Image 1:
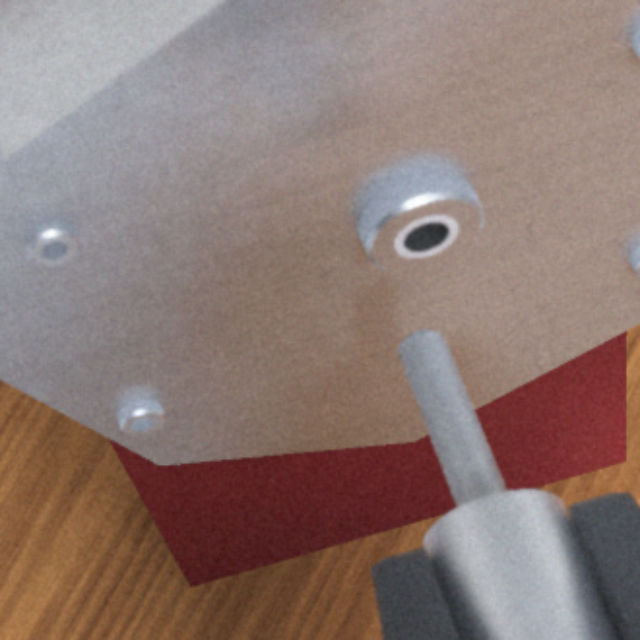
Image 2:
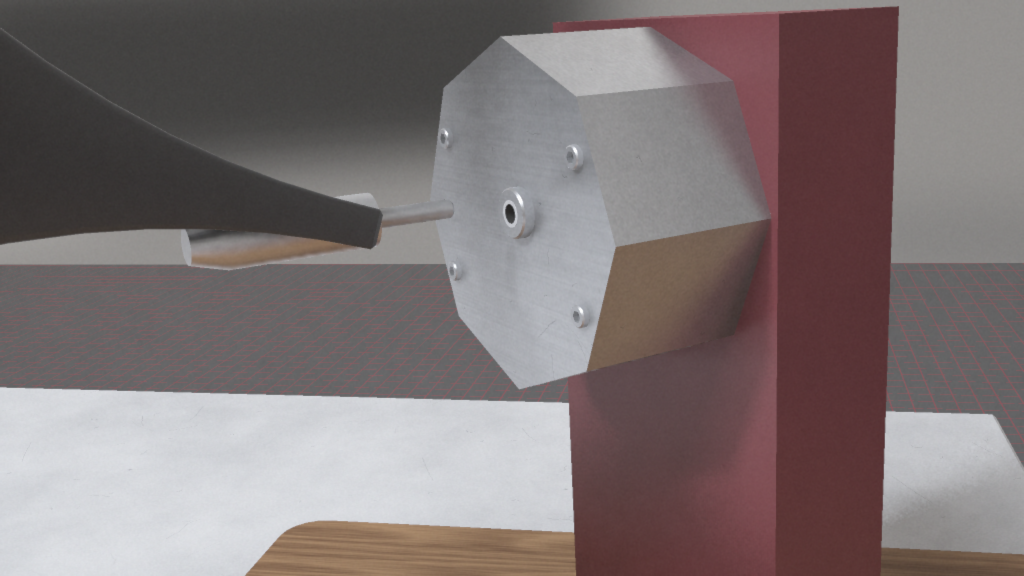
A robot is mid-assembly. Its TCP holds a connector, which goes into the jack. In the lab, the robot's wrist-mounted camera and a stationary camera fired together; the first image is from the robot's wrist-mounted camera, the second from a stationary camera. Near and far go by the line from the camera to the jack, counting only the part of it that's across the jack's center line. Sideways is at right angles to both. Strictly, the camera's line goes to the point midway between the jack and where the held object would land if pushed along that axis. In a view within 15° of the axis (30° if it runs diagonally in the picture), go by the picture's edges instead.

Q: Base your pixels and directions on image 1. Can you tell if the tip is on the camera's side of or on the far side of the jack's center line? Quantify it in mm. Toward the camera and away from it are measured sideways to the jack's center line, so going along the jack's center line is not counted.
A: 2.7 mm to the camera's side
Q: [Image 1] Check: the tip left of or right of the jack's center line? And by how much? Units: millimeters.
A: 4.0 mm left
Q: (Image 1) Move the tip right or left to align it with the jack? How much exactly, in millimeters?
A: 4.0 mm right
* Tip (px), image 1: (418,340)
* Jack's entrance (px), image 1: (426,236)
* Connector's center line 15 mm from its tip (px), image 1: (480,493)
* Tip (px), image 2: (451,208)
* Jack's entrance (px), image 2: (510,213)
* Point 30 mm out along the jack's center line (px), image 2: (378,234)
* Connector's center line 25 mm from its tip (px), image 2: (337,224)
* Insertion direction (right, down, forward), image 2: [0.86, -0.17, 0.48]
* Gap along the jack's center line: 11.5 mm
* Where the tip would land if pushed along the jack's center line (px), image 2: (499,200)
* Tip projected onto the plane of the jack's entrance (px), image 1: (376,237)
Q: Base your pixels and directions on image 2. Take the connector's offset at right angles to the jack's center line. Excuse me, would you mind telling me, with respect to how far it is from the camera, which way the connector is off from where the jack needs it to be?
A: Too far from the camera
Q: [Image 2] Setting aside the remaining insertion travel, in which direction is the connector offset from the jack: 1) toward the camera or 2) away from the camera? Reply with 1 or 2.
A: 2
